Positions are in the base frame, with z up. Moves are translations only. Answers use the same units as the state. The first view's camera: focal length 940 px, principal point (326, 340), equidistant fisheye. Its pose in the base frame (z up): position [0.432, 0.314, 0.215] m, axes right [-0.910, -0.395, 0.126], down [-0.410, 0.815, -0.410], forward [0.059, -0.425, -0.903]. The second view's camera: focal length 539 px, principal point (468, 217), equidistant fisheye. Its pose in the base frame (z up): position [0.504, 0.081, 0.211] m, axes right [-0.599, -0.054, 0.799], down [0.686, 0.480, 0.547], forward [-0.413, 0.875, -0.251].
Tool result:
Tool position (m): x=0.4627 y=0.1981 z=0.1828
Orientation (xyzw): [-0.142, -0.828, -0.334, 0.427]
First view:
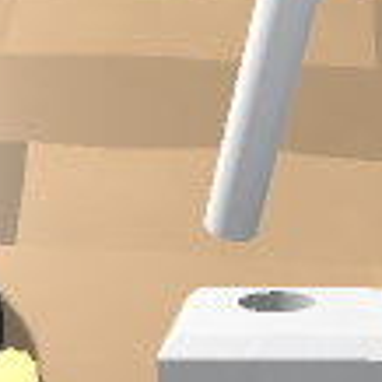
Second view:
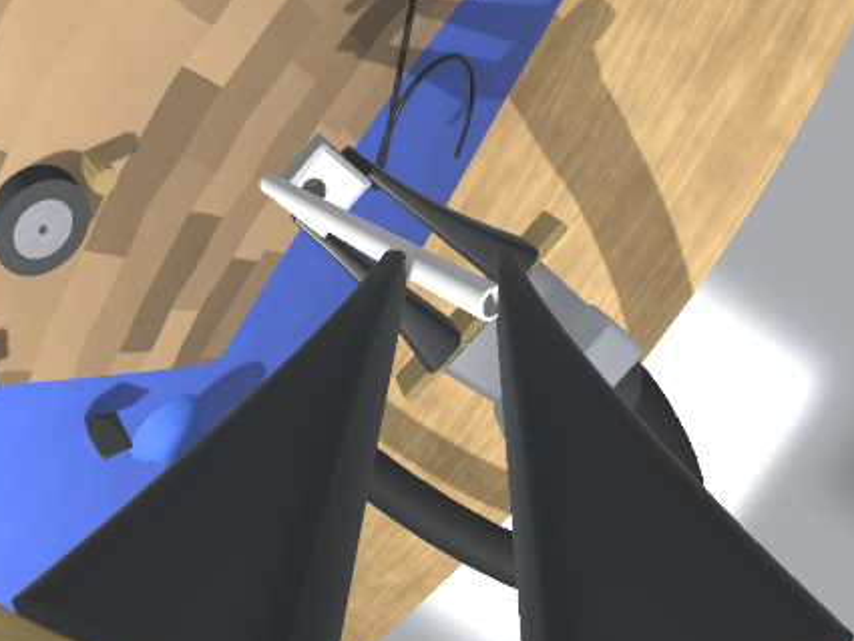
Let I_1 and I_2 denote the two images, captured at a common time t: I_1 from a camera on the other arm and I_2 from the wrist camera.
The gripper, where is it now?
x=0.4627 y=0.1981 z=0.1828

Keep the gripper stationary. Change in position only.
x=0.0000 y=0.0000 z=0.0000
